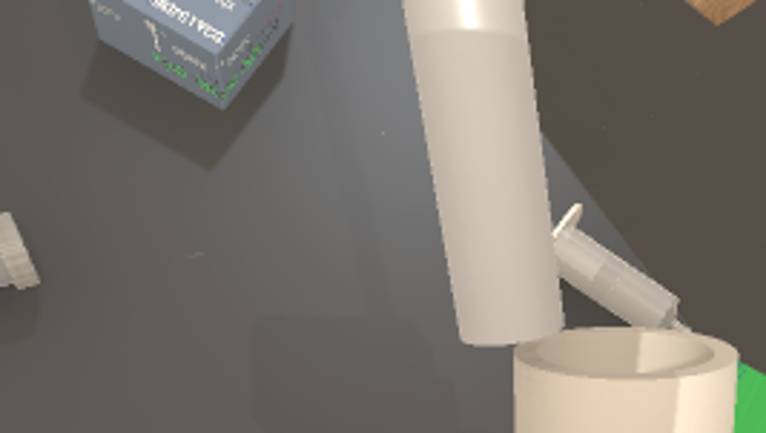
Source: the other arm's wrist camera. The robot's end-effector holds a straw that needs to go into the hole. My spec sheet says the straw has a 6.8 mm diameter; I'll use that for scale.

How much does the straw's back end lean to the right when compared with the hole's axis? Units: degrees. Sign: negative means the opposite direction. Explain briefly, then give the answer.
Tip at (512, 330)
10 mm back along its center line: (487, 165)
If it were straight, that would be at (508, 163)
The difference has a component of 20.9 px to the left
At about 16.52 px/mm, that's 20.9 / 16.52 = 1.3 mm
Its back end leans asin(1.3 / 10) = 7° that way, so its tip points to the right
Final answer: -7

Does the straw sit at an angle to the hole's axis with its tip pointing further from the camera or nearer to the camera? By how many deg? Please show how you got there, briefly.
Tip at (512, 330)
10 mm back along its center line: (487, 165)
If it were straight, that would be at (508, 163)
The difference has a component of 0.5 px nearer to the camera
At about 1.85 px/mm, that's 0.5 / 1.85 = 0.3 mm
Its back end leans asin(0.3 / 10) = 2° that way, so its tip points further from the camera
Final answer: Further, 2°
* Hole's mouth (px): (625, 351)
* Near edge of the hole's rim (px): (629, 373)
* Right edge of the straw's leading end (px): (564, 324)
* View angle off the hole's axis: 77°
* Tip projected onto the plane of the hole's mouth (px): (513, 359)
